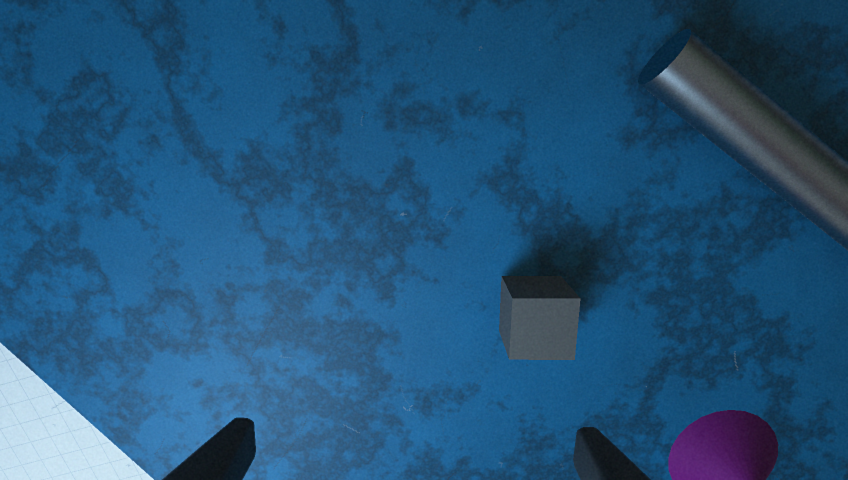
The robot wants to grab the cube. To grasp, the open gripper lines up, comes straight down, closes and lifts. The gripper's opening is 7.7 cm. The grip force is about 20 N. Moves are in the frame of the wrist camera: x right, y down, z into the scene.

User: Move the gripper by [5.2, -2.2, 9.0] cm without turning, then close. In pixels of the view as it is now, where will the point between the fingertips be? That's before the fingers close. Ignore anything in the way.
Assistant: [538, 300]

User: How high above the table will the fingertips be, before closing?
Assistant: 1.8 cm

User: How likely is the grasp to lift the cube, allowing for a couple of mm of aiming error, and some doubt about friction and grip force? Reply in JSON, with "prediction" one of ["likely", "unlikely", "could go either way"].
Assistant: {"prediction": "likely"}

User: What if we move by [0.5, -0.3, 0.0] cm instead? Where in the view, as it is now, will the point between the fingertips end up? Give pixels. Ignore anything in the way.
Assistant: [436, 429]

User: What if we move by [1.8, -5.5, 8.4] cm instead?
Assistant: [460, 225]

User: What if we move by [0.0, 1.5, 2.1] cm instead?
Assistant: [416, 462]

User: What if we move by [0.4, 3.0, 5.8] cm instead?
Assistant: [429, 453]

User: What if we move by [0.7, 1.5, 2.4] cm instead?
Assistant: [441, 456]

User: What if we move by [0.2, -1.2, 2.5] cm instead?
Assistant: [424, 362]

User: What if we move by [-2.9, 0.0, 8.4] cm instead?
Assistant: [351, 354]
